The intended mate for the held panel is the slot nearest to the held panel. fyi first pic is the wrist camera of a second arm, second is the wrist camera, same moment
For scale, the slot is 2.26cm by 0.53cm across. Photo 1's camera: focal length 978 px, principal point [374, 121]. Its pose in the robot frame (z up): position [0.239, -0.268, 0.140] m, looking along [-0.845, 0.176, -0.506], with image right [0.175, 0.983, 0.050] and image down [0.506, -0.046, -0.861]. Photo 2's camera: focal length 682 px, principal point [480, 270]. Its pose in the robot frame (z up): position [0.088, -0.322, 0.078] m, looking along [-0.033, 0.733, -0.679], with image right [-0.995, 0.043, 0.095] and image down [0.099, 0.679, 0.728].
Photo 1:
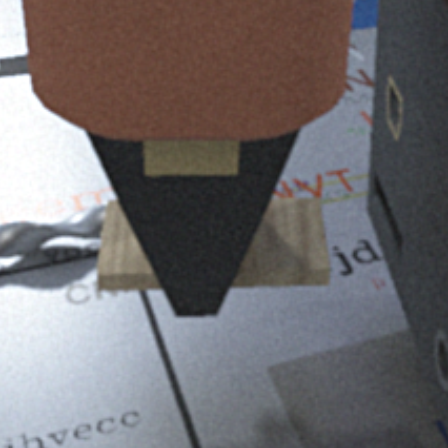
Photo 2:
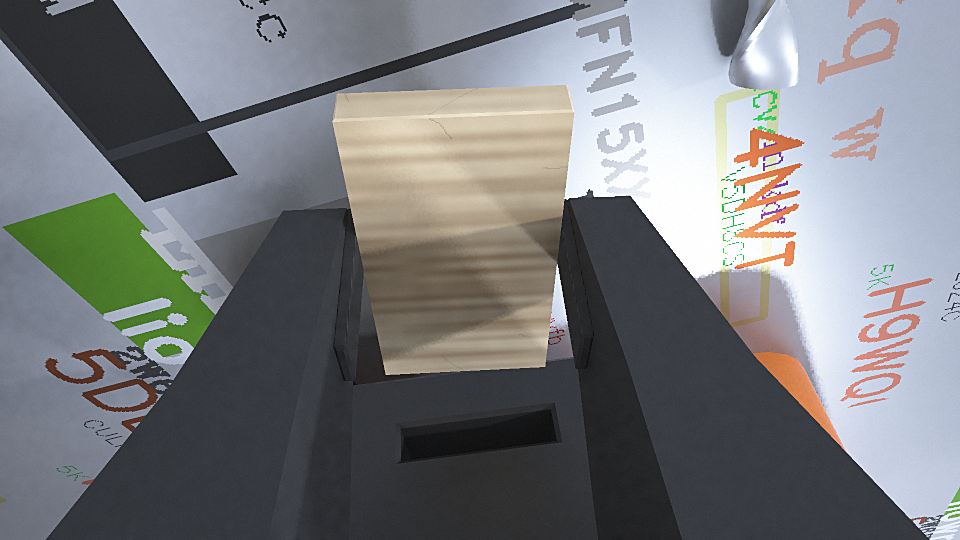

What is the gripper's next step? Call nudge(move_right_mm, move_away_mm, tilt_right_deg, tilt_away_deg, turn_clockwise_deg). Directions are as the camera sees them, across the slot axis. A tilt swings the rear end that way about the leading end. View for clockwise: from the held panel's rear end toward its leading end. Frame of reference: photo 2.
nudge(-0.2, -4.5, -4, 2, -3)
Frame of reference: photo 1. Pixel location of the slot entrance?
[386, 215]
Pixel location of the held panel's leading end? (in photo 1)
[324, 239]
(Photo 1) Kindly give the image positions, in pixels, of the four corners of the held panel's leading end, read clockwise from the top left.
[320, 197], [331, 268], [329, 285], [318, 213]
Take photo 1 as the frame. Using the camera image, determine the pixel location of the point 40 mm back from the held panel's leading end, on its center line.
[113, 243]
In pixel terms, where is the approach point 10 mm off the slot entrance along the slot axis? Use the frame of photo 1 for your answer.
[336, 219]
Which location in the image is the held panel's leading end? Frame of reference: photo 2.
[465, 358]
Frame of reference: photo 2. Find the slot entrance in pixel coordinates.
[476, 432]
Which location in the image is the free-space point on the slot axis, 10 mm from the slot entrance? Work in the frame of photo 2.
[470, 395]
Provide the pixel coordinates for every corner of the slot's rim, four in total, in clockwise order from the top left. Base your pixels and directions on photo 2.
[399, 426], [550, 406], [556, 438], [400, 458]
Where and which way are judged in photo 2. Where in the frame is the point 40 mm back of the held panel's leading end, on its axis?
[454, 119]
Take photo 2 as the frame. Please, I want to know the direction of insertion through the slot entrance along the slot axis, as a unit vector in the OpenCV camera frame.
[0.09, 0.67, 0.73]
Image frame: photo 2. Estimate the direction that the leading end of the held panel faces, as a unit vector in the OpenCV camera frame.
[0.01, 0.65, 0.76]
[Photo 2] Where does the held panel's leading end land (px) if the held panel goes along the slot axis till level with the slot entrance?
[473, 405]
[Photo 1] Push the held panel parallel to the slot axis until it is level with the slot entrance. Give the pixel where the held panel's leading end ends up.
[385, 233]
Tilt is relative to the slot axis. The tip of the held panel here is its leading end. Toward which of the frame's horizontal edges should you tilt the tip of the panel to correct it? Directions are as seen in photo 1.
Toward the top edge
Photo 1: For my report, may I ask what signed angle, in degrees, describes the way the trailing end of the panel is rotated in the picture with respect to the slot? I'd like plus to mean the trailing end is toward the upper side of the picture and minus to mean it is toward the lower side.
+4°
